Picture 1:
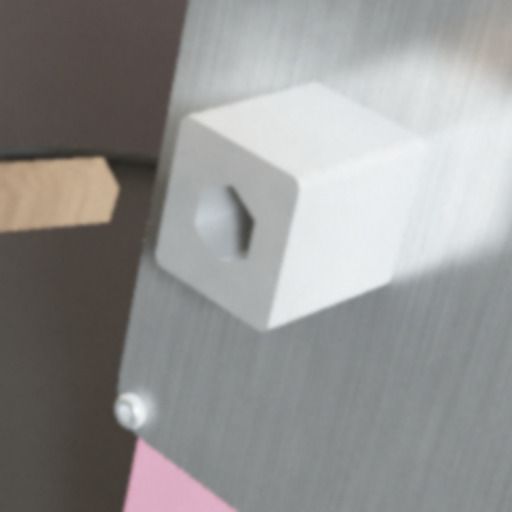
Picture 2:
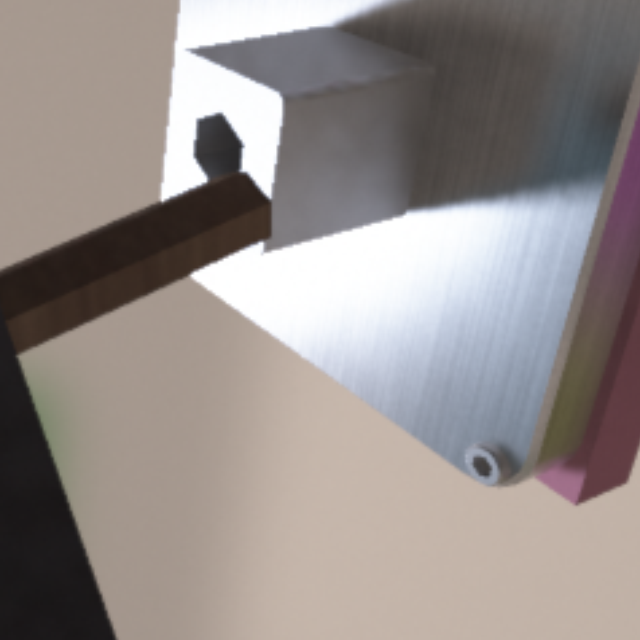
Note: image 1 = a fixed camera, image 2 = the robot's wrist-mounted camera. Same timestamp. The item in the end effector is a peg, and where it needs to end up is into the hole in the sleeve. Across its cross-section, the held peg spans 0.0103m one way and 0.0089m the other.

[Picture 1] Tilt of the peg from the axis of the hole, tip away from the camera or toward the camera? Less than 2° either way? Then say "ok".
Away

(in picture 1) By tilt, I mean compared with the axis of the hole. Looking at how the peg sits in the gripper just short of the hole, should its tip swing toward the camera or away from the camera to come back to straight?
Its tip should swing 5° toward the camera.

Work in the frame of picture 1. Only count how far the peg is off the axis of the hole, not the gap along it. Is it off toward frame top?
Yes

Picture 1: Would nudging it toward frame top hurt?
Yes

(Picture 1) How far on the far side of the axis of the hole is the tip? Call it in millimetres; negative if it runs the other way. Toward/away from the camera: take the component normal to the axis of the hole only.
13.9

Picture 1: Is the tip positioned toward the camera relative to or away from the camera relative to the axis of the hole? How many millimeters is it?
Away, 13.9 mm

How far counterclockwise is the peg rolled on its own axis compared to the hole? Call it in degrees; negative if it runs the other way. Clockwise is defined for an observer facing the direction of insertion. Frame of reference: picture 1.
0

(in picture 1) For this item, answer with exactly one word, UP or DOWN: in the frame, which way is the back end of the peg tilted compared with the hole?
UP
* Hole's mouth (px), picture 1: [224, 223]
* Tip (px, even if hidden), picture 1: [96, 190]
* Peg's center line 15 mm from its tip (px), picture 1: [16, 196]
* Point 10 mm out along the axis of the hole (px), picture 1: [173, 240]
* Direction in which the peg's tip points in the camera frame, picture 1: [0.71, -0.09, 0.69]
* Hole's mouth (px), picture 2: [217, 150]
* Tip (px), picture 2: [249, 204]
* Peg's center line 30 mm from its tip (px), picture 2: [48, 293]
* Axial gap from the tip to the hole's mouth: 8.8 mm
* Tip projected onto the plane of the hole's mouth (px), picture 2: [303, 190]
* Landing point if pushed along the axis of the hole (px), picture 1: [140, 178]

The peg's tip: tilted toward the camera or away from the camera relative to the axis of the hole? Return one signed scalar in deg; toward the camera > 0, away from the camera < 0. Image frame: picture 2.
4

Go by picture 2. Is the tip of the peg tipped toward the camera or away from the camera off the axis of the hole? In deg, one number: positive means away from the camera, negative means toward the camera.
-4

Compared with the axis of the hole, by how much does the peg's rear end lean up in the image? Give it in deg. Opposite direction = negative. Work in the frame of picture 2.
-9

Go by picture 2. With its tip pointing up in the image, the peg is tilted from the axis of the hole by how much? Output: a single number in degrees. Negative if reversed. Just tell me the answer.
9
